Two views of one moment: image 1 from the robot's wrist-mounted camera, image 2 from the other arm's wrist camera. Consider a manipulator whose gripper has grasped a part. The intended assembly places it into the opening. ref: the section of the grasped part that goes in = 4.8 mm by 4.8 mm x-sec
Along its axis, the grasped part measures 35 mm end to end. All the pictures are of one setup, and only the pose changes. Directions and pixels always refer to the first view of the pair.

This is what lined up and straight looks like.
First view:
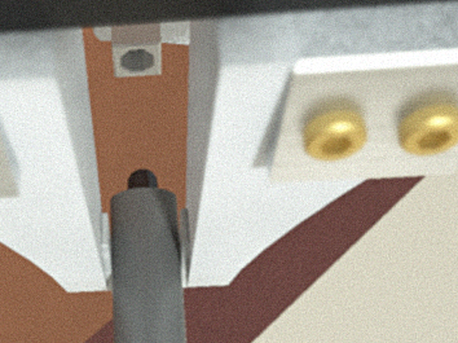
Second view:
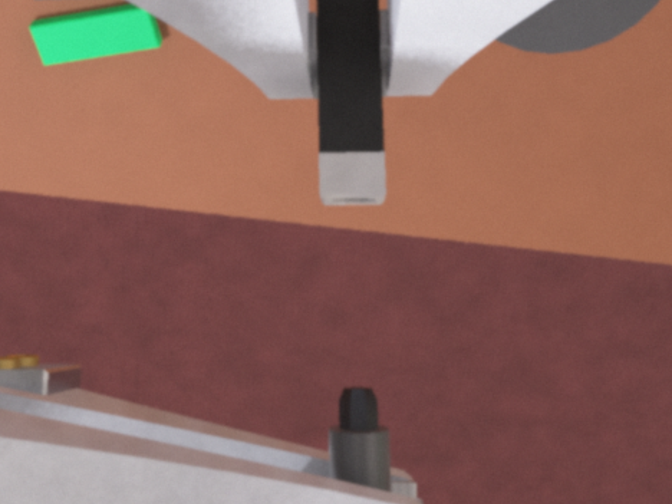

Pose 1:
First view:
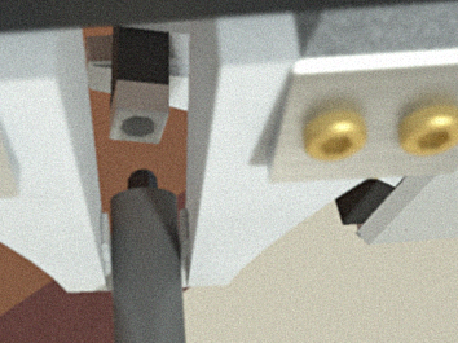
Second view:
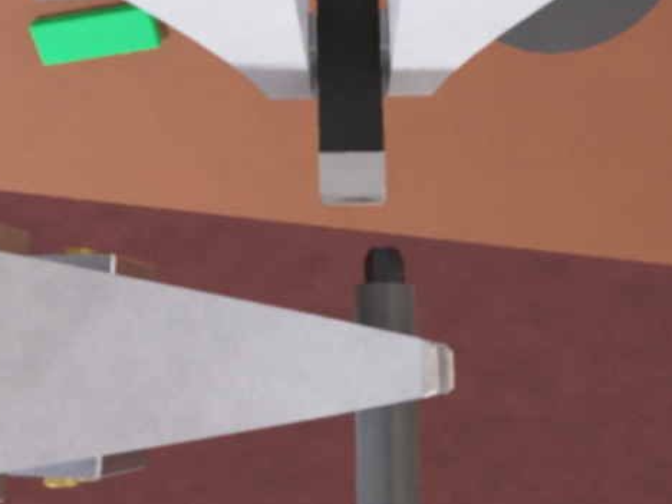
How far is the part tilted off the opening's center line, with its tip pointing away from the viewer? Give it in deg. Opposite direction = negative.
1
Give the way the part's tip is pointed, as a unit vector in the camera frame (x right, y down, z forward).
[-0.01, -0.91, 0.42]
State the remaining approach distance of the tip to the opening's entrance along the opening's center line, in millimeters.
6.4 mm

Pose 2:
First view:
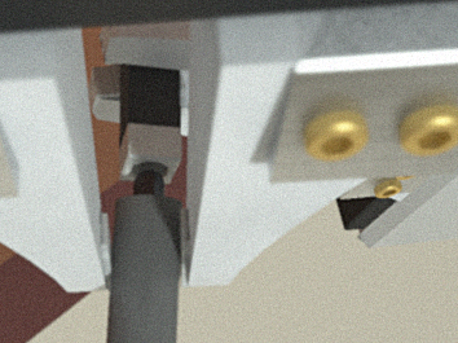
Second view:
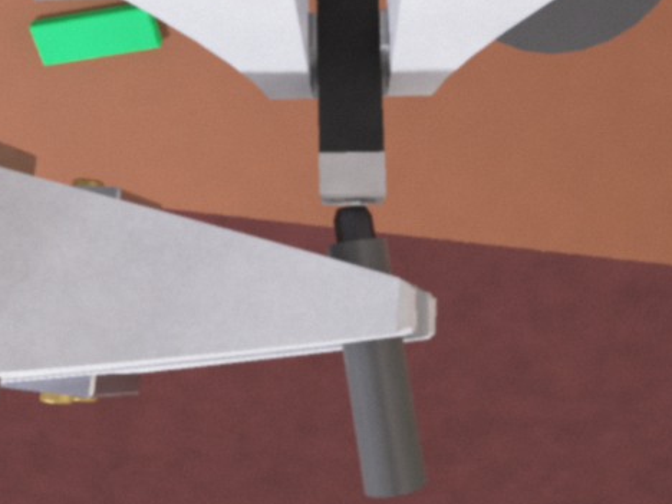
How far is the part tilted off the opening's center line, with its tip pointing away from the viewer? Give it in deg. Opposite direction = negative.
-7
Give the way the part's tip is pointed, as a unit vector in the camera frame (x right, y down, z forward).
[0.07, -0.97, 0.21]
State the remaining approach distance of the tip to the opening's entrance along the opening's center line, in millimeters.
0.8 mm

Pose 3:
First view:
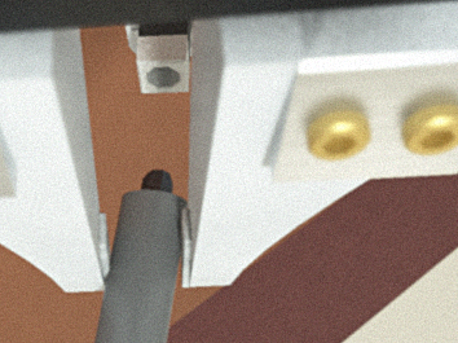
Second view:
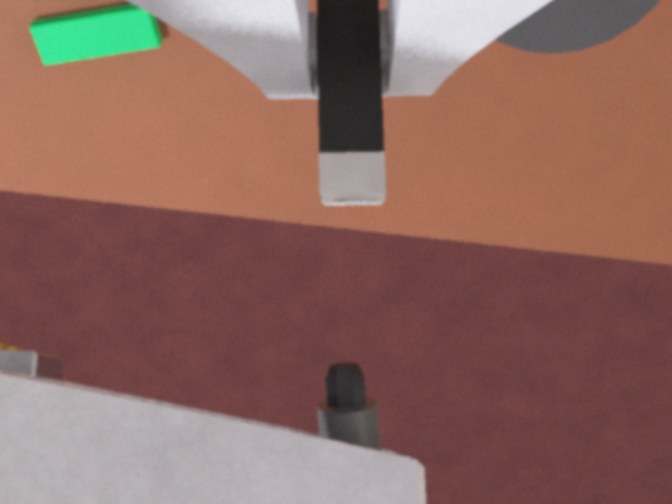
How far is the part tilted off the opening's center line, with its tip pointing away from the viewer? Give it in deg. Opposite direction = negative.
-5
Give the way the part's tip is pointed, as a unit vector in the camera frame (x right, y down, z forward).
[0.19, -0.93, 0.32]
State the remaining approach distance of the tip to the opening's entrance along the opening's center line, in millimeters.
20.8 mm

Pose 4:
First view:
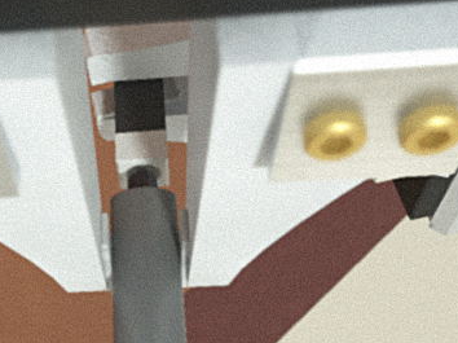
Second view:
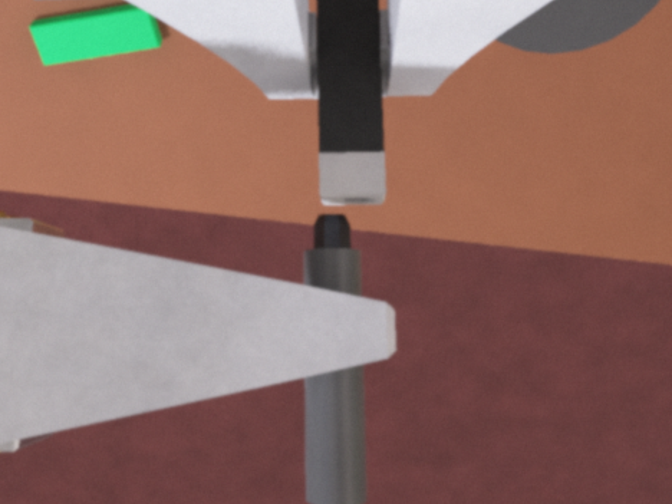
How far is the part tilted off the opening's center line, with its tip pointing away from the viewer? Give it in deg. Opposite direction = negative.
0
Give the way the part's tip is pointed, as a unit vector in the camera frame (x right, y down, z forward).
[-0.01, -0.90, 0.43]
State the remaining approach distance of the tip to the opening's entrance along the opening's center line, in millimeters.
1.8 mm

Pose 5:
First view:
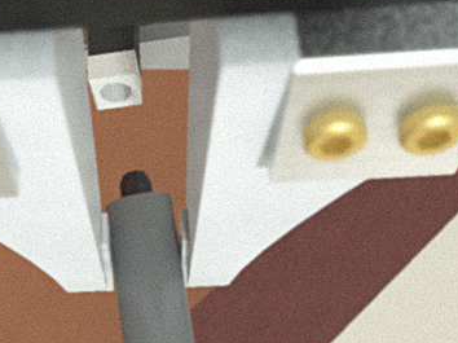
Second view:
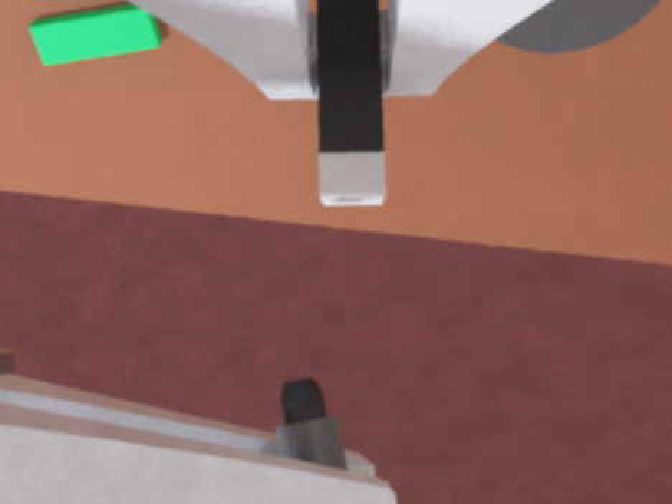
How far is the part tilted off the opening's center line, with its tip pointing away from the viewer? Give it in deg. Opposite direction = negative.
-10
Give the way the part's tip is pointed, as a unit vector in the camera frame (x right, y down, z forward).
[-0.11, -0.96, 0.26]
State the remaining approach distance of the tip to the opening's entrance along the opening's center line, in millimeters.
22.5 mm
